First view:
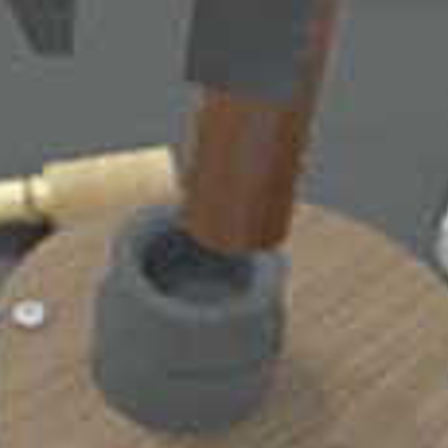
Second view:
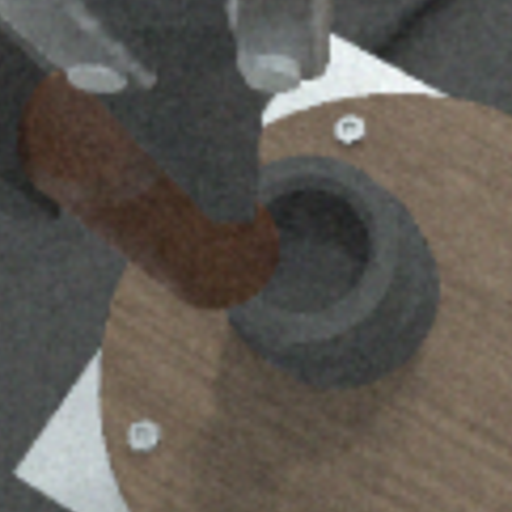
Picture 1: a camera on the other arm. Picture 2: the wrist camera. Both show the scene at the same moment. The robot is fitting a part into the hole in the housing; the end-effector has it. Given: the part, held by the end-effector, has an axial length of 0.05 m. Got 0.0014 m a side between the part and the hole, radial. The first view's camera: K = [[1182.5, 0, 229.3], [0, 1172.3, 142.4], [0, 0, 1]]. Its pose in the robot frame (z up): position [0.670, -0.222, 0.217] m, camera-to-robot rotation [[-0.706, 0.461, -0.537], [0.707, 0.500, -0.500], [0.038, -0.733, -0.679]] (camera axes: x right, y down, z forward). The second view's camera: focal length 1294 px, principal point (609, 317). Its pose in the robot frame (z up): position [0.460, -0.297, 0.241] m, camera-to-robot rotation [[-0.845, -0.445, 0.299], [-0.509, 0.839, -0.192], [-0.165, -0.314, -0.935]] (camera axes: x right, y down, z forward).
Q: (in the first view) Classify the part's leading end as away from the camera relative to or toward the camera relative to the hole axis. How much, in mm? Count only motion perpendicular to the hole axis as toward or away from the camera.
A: toward, 8.3 mm
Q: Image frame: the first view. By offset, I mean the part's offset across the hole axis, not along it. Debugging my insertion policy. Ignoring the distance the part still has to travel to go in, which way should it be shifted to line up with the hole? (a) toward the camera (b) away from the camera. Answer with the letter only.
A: b
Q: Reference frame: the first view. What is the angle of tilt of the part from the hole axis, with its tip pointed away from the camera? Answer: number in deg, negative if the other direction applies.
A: -2
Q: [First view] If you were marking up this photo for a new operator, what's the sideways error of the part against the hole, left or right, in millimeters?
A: Right, 4.7 mm
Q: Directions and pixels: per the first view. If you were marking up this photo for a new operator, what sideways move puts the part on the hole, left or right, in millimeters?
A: Left, 4.7 mm
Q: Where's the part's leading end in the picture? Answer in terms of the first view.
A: (234, 227)
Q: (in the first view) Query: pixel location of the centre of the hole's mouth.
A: (200, 257)
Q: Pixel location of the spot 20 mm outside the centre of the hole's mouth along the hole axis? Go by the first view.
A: (215, 171)
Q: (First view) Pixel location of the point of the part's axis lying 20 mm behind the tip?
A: (253, 129)
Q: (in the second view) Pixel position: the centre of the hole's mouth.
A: (302, 247)
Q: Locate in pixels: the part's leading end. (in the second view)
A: (221, 254)
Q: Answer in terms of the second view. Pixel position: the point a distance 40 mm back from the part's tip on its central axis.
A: (123, 156)
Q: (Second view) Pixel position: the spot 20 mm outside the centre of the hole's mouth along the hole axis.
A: (265, 206)
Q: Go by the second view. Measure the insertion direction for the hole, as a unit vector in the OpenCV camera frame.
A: [0.03, 0.24, 0.97]
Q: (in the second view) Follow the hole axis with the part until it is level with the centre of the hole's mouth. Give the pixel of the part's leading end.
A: (252, 282)
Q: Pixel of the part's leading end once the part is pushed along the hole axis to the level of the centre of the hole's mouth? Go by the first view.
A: (221, 293)
